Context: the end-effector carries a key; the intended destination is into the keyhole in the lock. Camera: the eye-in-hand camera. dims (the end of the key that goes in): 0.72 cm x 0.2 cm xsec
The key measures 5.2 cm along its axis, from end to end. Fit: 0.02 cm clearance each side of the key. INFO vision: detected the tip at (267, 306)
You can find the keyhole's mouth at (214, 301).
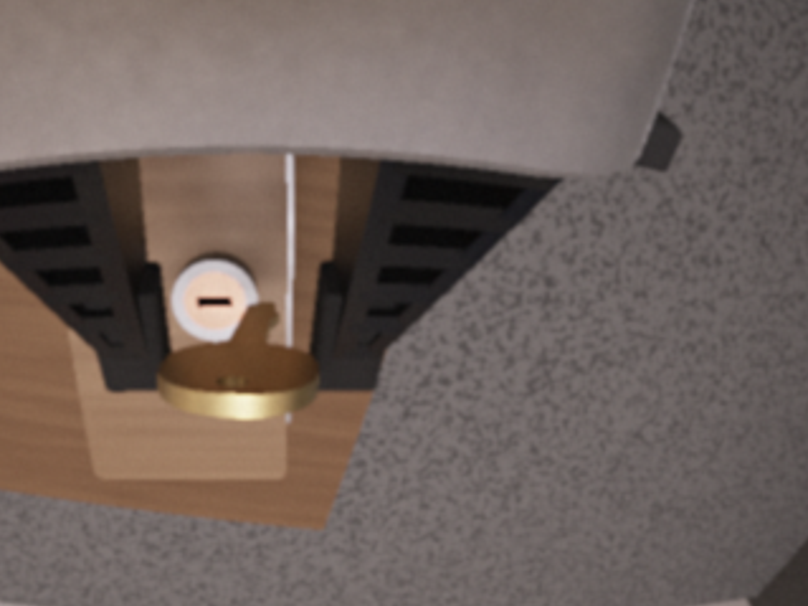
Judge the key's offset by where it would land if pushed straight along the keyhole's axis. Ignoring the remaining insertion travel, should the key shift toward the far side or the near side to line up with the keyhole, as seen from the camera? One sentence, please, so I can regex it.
It should shift toward the far side.
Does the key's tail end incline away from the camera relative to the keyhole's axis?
No
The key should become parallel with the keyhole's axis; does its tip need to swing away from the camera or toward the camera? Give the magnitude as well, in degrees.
Toward, 6 degrees
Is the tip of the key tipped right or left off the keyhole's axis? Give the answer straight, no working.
Right
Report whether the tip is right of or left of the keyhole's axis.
Right
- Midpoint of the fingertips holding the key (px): (240, 372)
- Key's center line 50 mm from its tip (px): (229, 400)
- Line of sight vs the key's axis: 14 degrees
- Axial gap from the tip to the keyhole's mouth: 6.5 mm
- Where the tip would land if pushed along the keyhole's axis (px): (266, 296)
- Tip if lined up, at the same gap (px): (212, 312)
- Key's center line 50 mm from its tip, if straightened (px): (270, 442)
